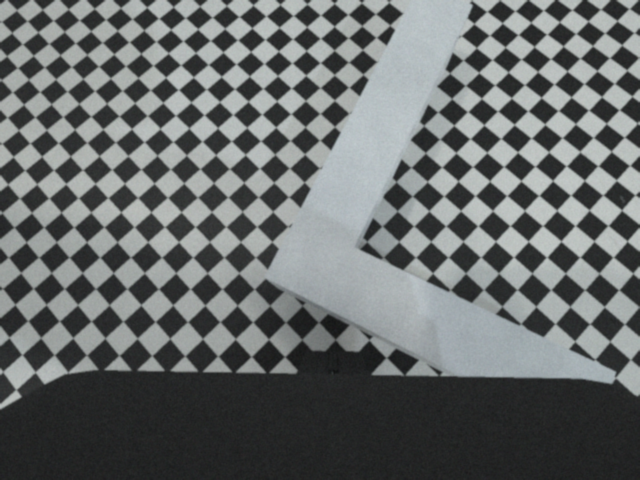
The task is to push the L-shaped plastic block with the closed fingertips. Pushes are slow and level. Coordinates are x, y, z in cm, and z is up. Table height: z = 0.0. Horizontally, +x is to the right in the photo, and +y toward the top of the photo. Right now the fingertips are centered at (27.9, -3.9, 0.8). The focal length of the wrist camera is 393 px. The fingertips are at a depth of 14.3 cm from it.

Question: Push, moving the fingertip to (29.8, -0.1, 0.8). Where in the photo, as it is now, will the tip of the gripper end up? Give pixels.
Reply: (381, 264)

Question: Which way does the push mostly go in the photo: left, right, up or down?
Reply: up

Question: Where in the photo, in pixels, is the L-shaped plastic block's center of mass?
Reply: (401, 223)

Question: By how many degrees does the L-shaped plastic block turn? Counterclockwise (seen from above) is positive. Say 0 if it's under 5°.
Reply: 0

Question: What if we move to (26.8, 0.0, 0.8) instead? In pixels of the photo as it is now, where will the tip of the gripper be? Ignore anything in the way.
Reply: (304, 261)

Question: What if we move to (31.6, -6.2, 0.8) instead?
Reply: (441, 436)
